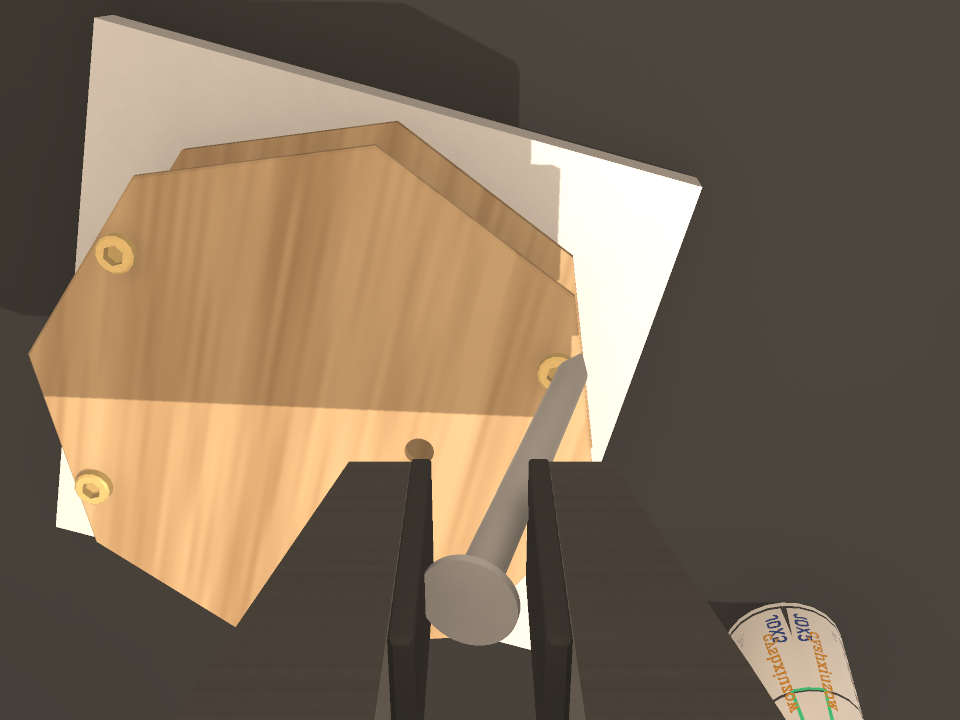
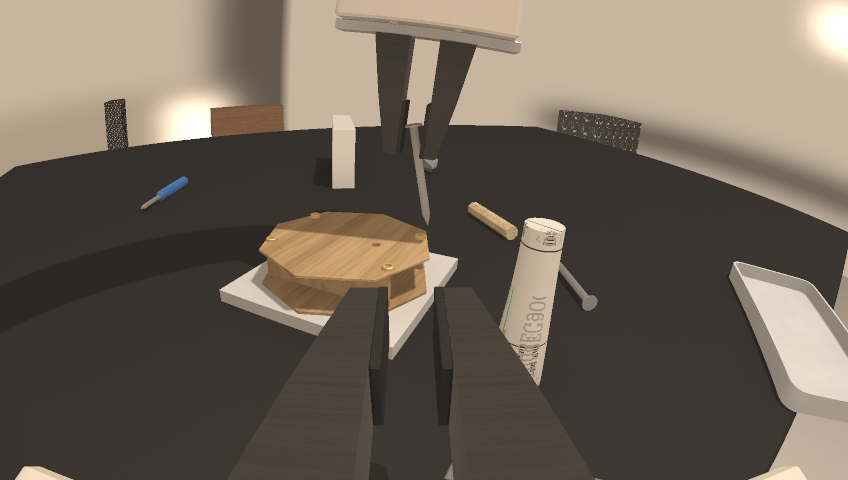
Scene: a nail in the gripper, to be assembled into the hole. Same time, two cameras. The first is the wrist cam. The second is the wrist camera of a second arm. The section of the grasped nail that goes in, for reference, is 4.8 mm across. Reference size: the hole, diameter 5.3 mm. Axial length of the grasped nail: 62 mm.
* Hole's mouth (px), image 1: (419,451)
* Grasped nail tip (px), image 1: (580,355)
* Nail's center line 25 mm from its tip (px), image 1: (547,429)
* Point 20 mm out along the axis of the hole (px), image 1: (401,513)
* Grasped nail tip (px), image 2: (427,224)
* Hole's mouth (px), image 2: (376,244)
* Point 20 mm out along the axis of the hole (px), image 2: (377,212)
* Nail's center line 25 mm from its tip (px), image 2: (422,185)
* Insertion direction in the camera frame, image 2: [-0.06, 0.92, 0.39]
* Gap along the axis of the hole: 6.9 mm
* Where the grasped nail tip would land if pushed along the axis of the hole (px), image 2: (426,235)
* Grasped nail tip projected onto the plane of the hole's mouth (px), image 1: (579,338)
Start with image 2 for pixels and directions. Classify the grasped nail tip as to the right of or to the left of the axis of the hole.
Right
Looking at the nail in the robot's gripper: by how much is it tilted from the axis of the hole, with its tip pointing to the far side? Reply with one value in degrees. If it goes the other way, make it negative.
-1
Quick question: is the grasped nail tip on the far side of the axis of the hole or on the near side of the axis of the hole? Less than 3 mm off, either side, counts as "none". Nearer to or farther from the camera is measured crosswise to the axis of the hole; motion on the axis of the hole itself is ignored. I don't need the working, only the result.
Far side
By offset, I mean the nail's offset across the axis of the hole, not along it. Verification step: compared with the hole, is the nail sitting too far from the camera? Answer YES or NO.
YES
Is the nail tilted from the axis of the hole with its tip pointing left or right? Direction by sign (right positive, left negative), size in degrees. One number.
12
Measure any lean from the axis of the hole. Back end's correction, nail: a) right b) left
a
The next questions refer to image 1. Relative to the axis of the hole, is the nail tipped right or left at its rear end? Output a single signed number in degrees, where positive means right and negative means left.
-12
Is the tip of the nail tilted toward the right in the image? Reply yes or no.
yes
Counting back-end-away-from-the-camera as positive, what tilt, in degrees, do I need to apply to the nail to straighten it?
-2 degrees
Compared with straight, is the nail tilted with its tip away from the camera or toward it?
It's tilted with its tip toward the camera.
